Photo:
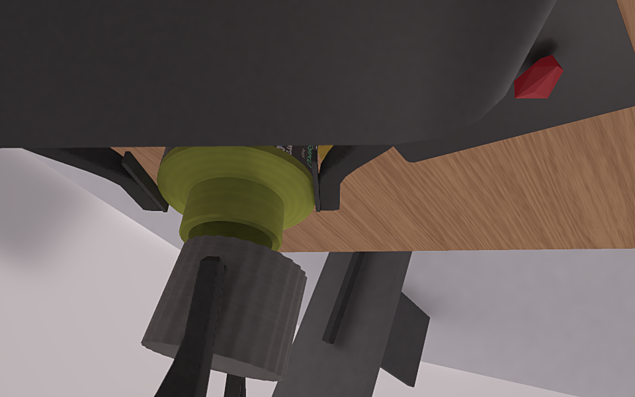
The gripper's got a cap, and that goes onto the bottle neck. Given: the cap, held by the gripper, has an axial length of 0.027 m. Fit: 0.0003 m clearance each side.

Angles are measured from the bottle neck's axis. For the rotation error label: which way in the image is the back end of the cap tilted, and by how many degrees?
Left, 10°
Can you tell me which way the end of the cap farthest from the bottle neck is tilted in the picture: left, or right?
Left
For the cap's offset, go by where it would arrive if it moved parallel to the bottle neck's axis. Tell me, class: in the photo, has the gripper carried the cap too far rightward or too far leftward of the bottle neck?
It has carried it too far rightward.
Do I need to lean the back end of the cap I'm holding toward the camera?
Yes.
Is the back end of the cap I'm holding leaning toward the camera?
No.
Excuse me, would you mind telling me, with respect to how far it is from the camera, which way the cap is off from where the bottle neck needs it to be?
Too near the camera
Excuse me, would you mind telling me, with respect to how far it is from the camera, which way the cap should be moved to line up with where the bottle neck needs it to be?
Farther from the camera
